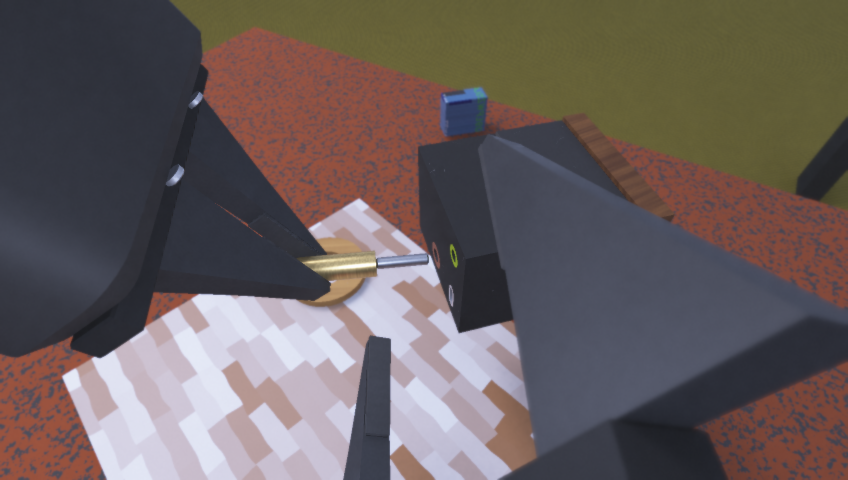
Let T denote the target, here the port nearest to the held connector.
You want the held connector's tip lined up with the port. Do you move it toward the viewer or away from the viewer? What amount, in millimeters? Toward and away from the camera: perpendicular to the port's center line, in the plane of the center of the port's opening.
1.1 mm away
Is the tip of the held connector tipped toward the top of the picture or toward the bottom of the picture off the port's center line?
Down
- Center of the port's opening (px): x=453, y=255
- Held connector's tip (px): x=428, y=258
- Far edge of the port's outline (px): x=452, y=256
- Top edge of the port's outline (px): x=452, y=249
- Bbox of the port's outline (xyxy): [451, 249, 455, 262]
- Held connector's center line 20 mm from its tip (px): x=370, y=264
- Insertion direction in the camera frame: [0.97, -0.20, 0.16]
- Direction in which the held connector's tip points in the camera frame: [0.99, -0.09, 0.09]
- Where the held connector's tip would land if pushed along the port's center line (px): x=453, y=253
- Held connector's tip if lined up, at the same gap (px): x=428, y=261
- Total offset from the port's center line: 1.4 mm
